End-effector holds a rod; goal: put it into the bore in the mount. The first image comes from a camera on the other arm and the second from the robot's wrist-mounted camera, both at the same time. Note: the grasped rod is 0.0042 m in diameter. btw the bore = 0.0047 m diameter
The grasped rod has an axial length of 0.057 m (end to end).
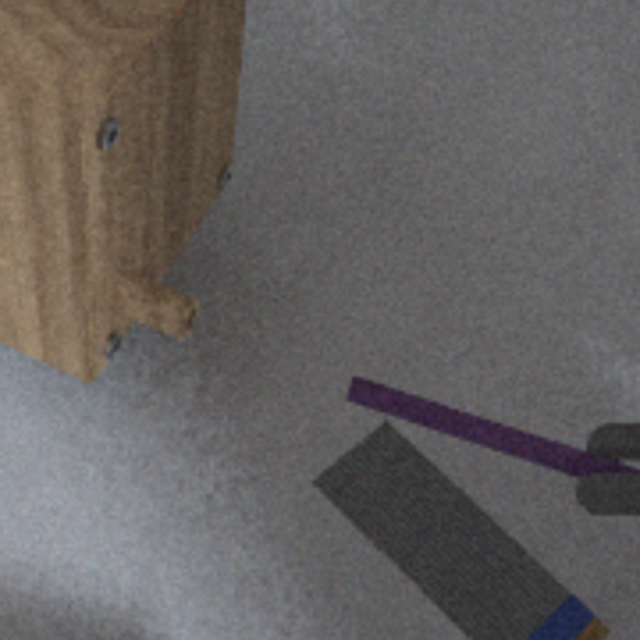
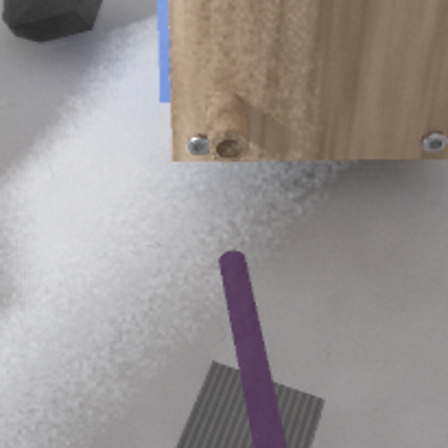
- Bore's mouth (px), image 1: (190, 320)
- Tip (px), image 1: (349, 387)
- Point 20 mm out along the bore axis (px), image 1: (300, 367)
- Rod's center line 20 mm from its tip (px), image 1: (469, 427)
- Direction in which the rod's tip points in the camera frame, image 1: [-0.89, -0.30, 0.35]
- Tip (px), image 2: (231, 258)
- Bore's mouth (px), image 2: (228, 149)
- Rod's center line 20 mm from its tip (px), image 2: (253, 364)
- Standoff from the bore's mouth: 29.0 mm
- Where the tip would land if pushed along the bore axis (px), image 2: (220, 139)
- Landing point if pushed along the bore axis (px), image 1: (186, 317)
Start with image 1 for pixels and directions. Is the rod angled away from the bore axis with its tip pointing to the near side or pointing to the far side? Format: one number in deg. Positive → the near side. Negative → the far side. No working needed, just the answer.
1
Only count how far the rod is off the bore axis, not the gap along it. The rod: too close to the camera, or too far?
Too close
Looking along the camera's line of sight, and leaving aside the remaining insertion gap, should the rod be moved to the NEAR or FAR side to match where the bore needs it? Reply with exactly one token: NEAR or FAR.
FAR
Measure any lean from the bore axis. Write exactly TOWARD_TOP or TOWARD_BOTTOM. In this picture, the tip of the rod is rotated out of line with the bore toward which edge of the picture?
TOWARD_BOTTOM
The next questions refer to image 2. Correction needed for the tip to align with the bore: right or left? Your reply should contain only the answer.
Right
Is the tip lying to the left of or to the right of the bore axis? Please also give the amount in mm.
1.3 mm left
